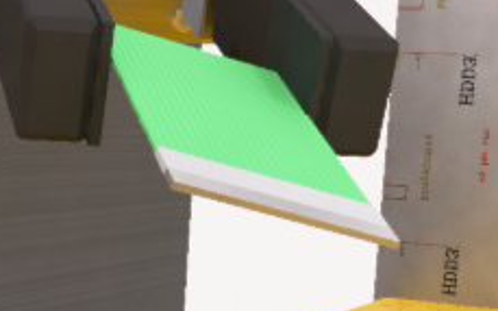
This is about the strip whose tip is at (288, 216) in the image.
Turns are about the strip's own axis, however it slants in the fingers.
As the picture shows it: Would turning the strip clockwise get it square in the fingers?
no
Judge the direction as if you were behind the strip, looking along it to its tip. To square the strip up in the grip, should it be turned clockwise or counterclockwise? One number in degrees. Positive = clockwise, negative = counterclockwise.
13
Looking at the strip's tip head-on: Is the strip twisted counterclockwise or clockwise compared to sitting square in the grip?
clockwise
